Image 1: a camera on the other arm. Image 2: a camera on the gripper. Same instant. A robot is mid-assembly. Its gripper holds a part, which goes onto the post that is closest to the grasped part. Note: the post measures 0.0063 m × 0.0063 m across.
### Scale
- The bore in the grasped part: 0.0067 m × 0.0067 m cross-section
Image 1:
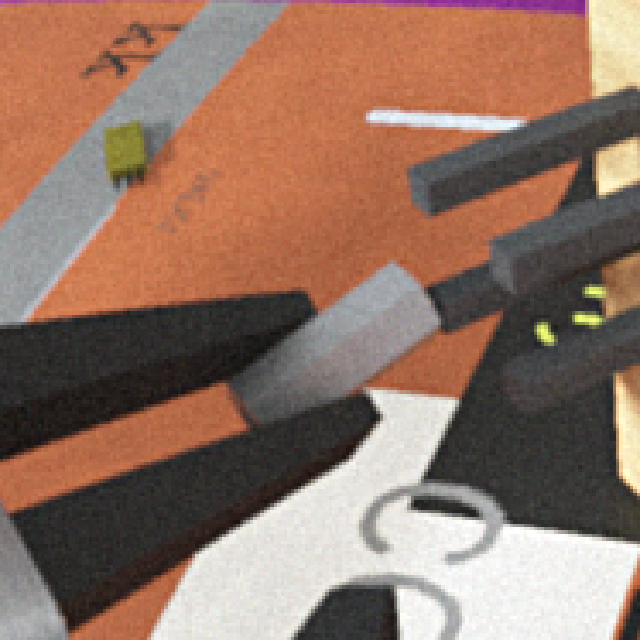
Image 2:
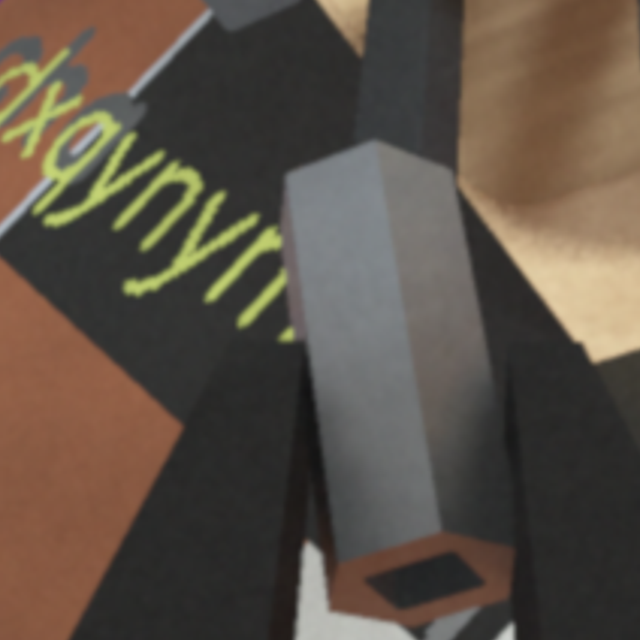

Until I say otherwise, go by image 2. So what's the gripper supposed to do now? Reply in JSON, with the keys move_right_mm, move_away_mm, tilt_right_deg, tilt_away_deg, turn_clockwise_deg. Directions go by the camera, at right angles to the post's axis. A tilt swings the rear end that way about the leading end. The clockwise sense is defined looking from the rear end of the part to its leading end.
{"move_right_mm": 3.1, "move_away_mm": 0.8, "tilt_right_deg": -11, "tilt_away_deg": -6, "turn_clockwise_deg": -7}
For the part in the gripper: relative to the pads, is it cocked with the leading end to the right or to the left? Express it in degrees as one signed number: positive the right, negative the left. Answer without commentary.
-8
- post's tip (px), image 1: (435, 311)
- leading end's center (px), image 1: (416, 298)
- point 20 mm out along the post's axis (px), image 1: (323, 360)
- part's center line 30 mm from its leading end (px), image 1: (265, 410)
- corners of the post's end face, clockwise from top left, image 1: (423, 286), (442, 304), (447, 336), (428, 317)
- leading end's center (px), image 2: (364, 199)
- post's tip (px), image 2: (404, 191)
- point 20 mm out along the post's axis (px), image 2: (391, 390)
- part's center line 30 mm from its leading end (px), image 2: (419, 544)
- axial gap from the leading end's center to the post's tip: 2 mm
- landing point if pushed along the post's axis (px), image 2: (365, 181)
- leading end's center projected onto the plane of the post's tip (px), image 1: (427, 293)
